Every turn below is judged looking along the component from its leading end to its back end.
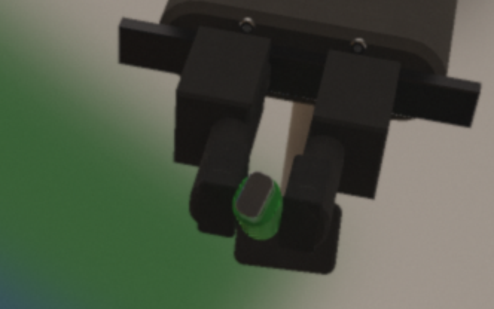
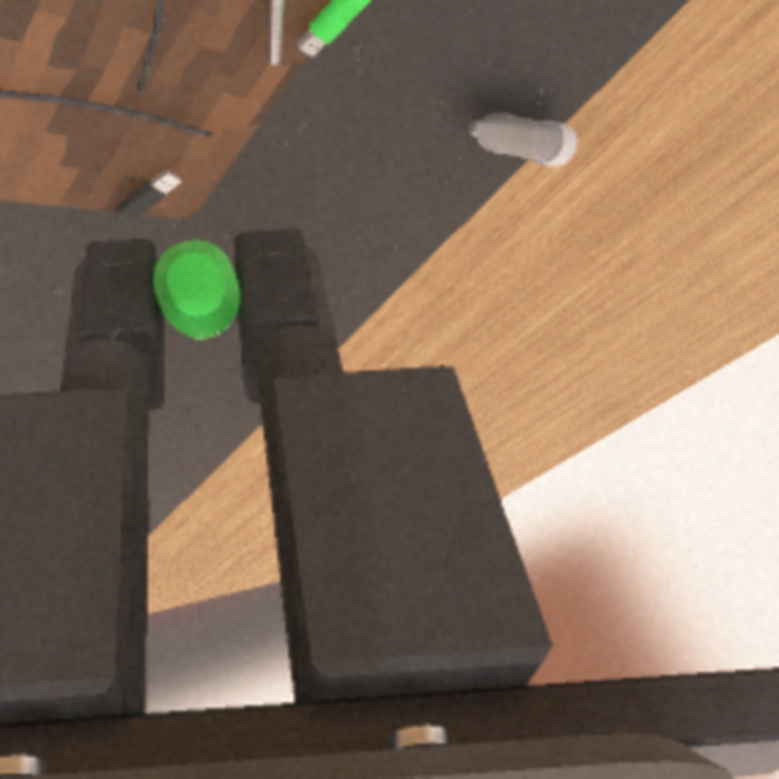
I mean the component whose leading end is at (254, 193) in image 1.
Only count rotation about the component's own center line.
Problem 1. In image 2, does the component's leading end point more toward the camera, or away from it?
away
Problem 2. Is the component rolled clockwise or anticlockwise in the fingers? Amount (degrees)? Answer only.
16° clockwise
